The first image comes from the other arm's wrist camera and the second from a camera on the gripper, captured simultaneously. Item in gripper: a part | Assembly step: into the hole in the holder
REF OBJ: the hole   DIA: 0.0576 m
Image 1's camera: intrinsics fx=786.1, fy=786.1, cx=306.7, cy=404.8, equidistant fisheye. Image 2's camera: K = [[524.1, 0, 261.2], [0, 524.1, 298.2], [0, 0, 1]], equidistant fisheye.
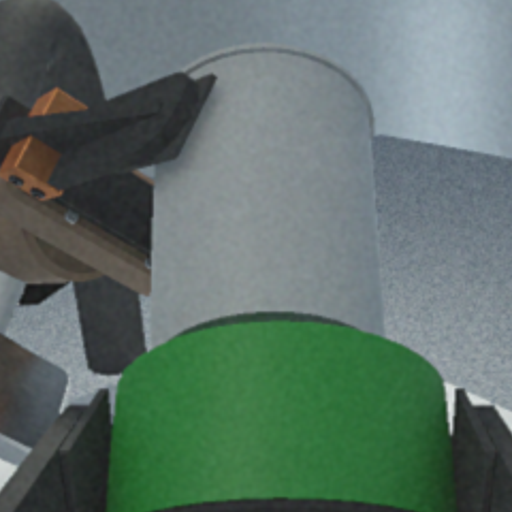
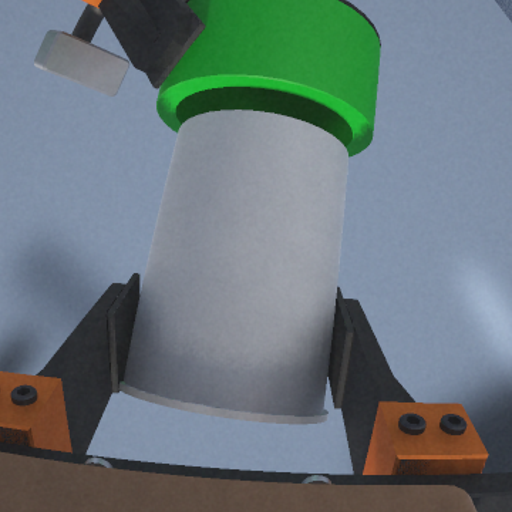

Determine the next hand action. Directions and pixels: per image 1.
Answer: Shift the part 2.6 mm right and 4.1 mm towards the camera. Then slide it straight in.
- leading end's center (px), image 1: (269, 375)
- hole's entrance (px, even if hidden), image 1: (281, 404)
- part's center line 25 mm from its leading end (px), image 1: (266, 283)
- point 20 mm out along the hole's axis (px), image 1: (280, 323)
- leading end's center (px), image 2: (263, 148)
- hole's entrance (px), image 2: (263, 127)
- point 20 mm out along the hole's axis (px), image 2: (254, 185)
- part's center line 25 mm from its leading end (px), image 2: (250, 225)
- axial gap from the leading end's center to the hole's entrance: 9.1 mm
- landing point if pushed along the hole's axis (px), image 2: (267, 122)
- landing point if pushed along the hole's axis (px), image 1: (268, 412)
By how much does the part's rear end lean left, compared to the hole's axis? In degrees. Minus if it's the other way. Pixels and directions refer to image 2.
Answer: 1
